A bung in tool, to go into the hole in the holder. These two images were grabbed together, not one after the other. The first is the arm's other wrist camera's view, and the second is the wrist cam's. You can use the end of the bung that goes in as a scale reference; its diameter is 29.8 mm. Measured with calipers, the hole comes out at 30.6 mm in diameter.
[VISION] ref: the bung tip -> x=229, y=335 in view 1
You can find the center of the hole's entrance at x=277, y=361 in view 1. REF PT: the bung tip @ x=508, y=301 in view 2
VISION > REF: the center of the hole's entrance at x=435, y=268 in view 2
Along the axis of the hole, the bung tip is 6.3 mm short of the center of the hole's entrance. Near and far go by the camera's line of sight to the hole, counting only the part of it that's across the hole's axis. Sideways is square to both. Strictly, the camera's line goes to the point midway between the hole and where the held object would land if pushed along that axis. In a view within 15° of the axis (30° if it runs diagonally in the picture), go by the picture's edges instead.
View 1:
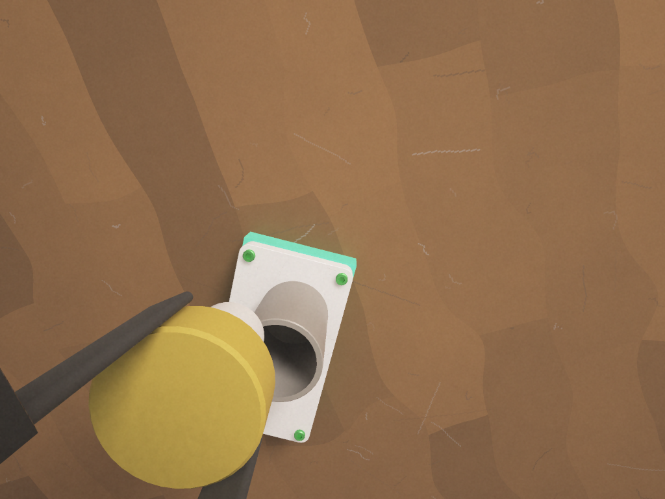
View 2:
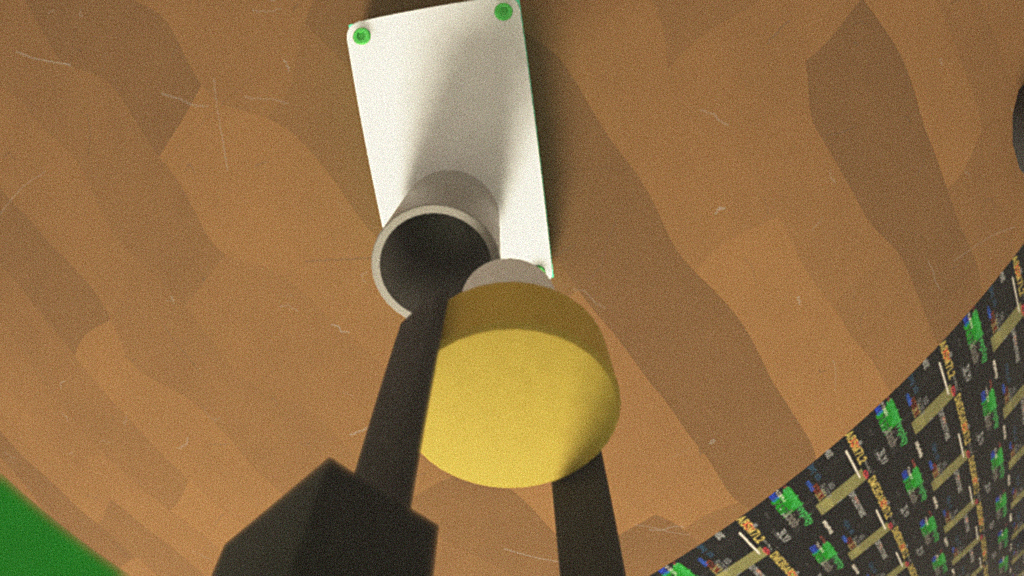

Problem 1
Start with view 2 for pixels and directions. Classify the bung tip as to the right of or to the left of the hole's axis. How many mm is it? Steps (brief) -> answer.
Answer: Tip at x=508, y=301, hole at x=435, y=268
Gap along the axis ≈ 6.3 mm
Pushed straight in, it lands at x=508, y=291
Its miss has a component of 75.1 px to the right
Scale that way ≈ 3.7 px/mm
Offset = 75.1 / 3.7 = 20.3 mm
Answer: 20.3 mm right

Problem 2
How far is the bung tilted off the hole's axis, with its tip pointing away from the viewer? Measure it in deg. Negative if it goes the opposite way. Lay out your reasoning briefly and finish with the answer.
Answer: If it were straight, the bung would be seen about 25° from end-on
It's seen about 29° from end-on
Its rear end leans 29 - 25 = 4° away from the viewer, so its tip points toward the viewer
Answer: -4

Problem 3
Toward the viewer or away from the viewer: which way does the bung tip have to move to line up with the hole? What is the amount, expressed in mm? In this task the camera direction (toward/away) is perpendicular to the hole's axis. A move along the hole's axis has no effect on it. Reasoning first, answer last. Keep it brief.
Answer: View 2: tip at x=508, y=301, hole at x=435, y=268
View 1: tip at x=229, y=335, hole at x=277, y=361
Let g be the gap along the axis, d the offset away from view 2's camera, and s the offset to the right in view 2
s ≈ 20.3 mm
In view 2 it looks 3.1 mm out along the axis: 0.38 g + 0.91 d - 0.18 s = 3.1
In view 1 it looks -3.5 mm out along the axis: 0.52 g - 0.84 d - 0.14 s = -3.5
Solving: g = 6.4 mm, d = 4.7 mm
Answer: 4.7 mm toward

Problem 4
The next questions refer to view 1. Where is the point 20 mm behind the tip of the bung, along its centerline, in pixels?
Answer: x=211, y=361

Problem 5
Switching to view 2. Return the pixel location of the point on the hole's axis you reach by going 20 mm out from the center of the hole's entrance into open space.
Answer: x=426, y=299

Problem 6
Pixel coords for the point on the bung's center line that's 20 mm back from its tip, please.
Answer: x=509, y=343

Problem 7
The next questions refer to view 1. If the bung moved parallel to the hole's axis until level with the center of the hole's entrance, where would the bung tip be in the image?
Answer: x=235, y=327

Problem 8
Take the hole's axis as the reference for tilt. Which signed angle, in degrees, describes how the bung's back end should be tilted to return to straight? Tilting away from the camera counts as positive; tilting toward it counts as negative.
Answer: +4°
